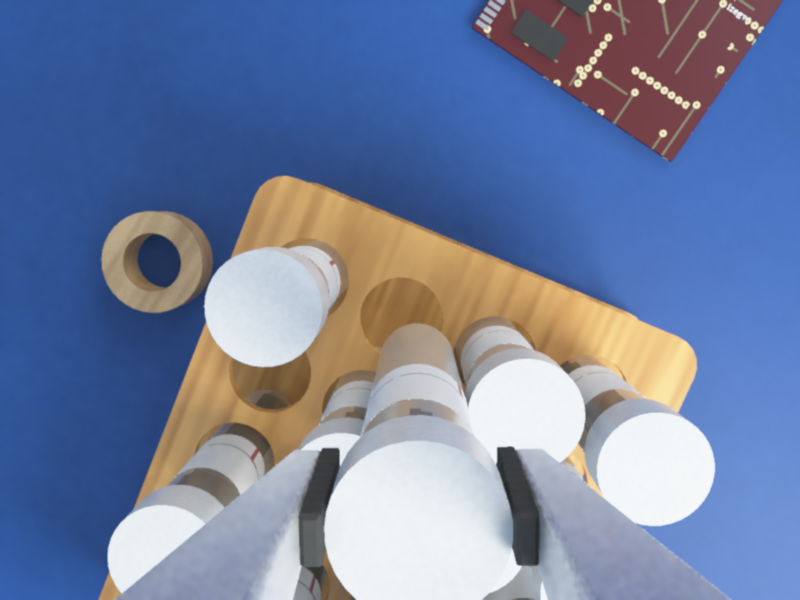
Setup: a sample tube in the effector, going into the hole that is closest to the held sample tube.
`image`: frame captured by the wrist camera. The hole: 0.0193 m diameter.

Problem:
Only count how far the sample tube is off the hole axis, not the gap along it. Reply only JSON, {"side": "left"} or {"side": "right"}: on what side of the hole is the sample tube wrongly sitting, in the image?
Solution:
{"side": "right"}

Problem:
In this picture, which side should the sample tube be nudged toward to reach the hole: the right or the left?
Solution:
It should be nudged toward the left.

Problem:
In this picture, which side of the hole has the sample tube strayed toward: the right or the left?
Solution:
It has strayed toward the right.

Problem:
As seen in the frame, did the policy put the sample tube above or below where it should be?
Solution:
Below

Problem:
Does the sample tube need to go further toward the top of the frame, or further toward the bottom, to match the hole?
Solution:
Further toward the top
